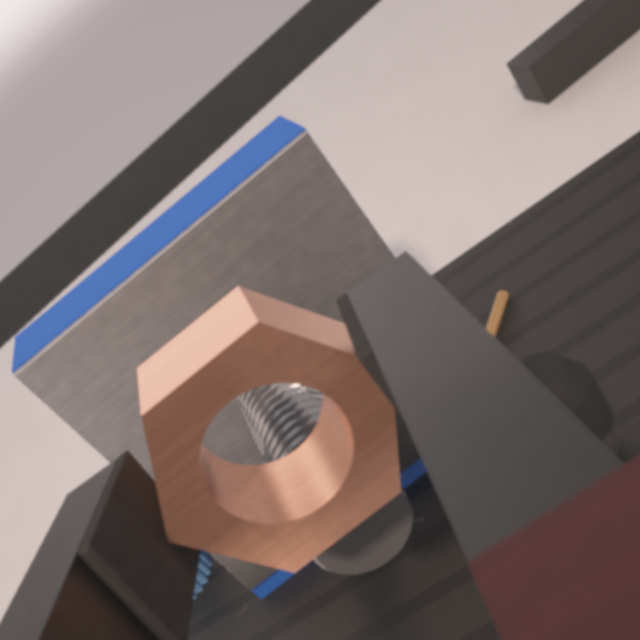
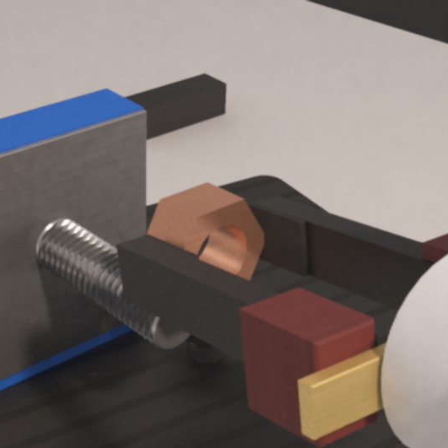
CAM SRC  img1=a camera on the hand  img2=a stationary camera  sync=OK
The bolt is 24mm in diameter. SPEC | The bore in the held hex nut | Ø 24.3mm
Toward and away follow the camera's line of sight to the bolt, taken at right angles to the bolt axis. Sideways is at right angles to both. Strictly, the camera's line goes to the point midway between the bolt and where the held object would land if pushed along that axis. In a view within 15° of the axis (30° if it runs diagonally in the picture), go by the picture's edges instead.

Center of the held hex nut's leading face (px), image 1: (256, 404)
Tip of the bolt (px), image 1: (361, 530)
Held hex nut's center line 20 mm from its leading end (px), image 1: (277, 454)
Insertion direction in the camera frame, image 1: [-0.24, -0.41, 0.88]
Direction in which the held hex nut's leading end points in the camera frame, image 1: [-0.17, -0.36, 0.92]
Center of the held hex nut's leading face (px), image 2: (185, 237)
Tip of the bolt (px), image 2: (176, 323)
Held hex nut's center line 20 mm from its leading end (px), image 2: (221, 256)
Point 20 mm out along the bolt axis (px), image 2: (210, 347)
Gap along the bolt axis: 1.9 mm
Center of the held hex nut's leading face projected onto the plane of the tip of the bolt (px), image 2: (182, 235)
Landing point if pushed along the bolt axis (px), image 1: (253, 399)

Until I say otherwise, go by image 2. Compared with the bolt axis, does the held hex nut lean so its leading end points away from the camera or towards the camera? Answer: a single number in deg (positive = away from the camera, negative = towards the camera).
4

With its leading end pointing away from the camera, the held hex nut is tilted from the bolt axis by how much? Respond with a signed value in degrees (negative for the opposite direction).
4

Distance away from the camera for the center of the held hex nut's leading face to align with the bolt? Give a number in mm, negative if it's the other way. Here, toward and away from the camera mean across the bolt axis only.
26.2

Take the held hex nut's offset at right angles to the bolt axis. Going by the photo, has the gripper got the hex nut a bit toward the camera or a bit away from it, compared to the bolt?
A bit toward the camera, 26.2 mm.

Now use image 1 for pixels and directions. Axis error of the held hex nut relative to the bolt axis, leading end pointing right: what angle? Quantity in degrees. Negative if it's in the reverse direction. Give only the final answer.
2
